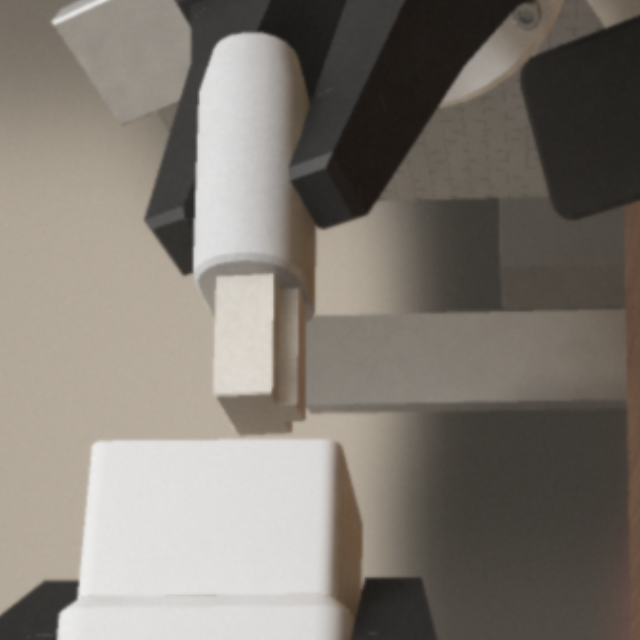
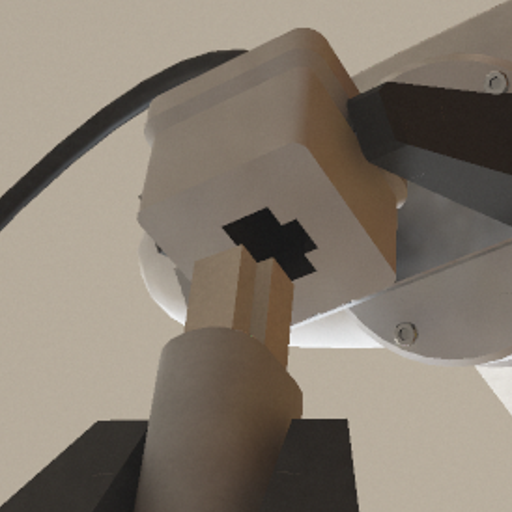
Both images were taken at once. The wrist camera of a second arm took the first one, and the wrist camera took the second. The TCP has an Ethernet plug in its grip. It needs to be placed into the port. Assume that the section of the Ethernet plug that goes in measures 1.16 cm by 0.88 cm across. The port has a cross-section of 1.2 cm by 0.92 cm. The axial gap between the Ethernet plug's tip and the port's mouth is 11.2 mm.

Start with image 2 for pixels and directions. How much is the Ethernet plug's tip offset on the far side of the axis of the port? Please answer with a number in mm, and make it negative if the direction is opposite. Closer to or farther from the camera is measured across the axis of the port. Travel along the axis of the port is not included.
-3.8

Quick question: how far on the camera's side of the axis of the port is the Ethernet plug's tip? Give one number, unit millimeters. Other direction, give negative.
3.8

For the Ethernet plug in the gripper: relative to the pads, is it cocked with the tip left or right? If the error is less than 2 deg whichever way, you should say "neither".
neither

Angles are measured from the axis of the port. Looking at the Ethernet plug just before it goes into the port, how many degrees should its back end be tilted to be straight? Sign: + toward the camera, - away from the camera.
+2°

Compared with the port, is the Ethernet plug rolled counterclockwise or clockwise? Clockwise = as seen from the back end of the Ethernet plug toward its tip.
Clockwise

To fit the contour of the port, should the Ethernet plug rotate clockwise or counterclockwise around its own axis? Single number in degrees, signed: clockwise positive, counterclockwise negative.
-2
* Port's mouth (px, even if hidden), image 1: x=238, y=489
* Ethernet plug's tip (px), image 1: x=254, y=415
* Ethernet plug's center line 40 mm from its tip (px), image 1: x=259, y=117
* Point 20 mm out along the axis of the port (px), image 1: x=247, y=327
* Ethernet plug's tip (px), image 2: x=244, y=283
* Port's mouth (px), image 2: x=270, y=249
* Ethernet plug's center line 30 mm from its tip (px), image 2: x=220, y=484
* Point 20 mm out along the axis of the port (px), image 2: x=258, y=360
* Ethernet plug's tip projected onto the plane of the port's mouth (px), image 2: x=252, y=223
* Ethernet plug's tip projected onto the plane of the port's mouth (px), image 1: x=249, y=505

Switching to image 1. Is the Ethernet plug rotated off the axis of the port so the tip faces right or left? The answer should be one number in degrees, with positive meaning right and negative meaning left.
2
